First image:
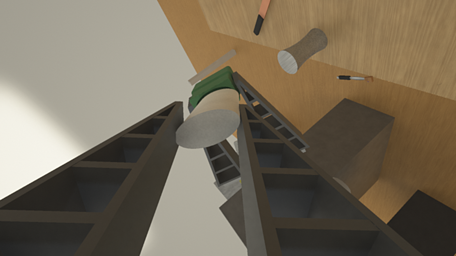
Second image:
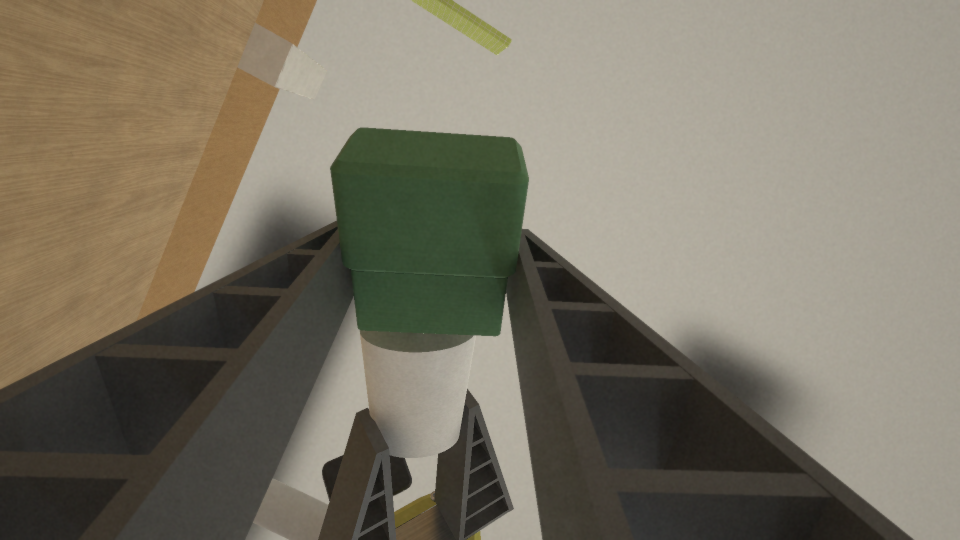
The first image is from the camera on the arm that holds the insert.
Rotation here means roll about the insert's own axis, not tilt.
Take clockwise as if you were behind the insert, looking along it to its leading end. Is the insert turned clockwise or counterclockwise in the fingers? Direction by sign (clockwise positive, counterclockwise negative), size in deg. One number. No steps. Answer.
-25
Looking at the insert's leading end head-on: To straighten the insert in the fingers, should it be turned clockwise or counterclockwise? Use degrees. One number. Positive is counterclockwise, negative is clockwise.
+25
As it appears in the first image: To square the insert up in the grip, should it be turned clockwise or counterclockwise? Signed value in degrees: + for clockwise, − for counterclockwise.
+25
